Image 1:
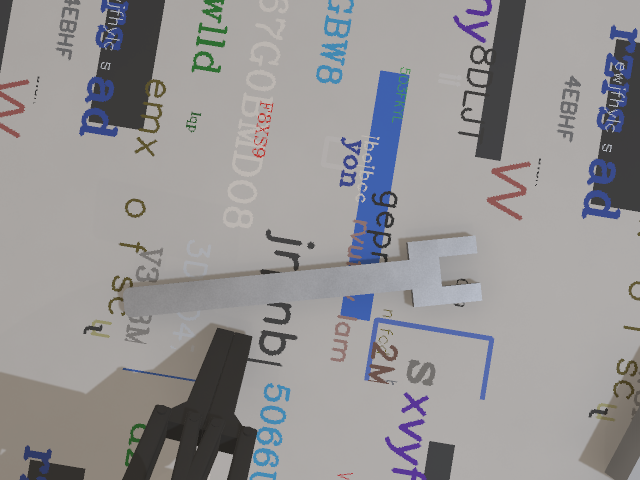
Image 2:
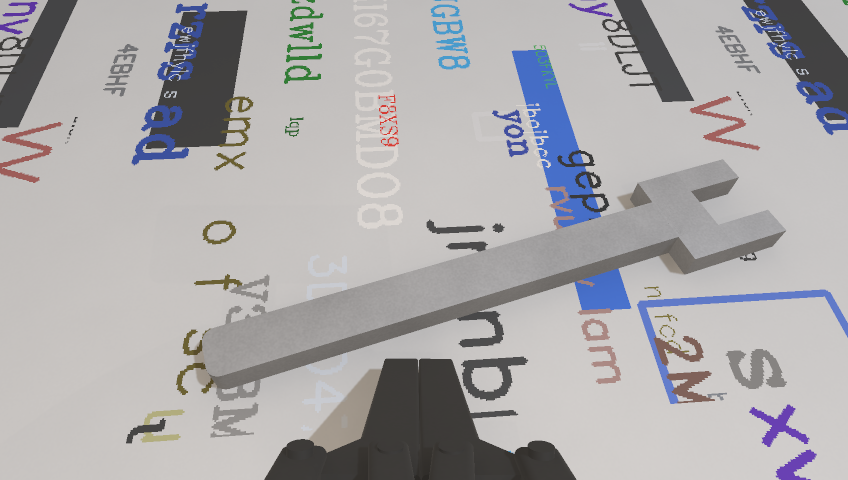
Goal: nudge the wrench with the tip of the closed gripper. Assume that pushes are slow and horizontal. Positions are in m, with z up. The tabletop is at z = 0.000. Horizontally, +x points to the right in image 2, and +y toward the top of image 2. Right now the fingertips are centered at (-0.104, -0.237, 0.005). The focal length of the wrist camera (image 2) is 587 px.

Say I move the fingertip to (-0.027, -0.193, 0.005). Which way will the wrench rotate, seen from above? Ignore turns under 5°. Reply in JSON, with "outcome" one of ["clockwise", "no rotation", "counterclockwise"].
{"outcome": "no rotation"}
